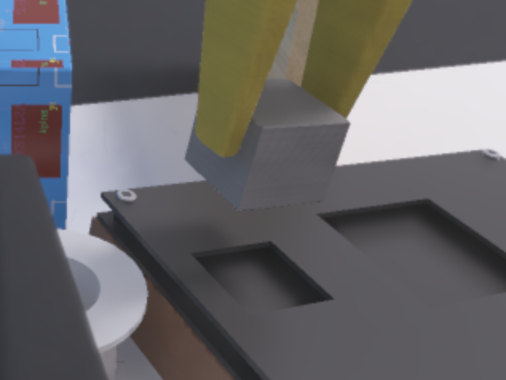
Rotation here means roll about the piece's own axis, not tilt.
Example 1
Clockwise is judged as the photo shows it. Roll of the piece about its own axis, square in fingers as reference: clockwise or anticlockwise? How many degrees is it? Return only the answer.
6° clockwise
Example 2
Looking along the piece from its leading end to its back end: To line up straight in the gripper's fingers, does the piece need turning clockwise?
yes
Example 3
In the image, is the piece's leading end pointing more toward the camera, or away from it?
away
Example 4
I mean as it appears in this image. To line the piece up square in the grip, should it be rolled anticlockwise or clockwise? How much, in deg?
6° anticlockwise
